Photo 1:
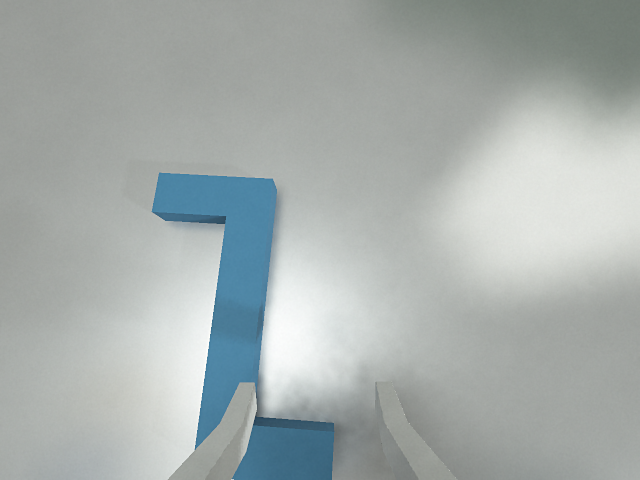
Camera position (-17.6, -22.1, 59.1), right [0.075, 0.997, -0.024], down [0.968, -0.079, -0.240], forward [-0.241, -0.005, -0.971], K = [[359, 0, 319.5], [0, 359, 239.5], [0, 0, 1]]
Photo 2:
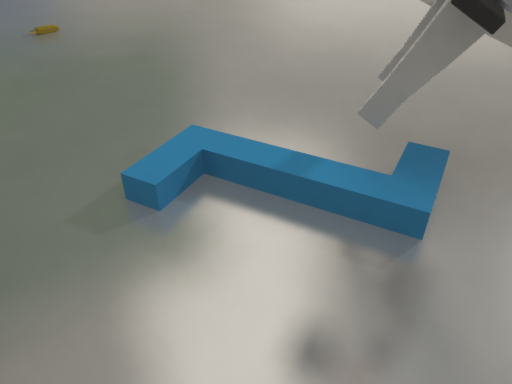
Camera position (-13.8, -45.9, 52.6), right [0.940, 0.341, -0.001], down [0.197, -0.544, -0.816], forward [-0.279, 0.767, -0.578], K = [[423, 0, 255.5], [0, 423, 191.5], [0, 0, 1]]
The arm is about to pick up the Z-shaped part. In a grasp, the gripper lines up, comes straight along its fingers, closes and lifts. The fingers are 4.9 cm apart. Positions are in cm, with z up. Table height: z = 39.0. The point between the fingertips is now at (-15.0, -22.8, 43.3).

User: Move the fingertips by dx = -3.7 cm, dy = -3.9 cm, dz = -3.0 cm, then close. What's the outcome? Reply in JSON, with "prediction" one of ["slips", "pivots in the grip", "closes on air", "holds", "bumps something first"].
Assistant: {"prediction": "holds"}
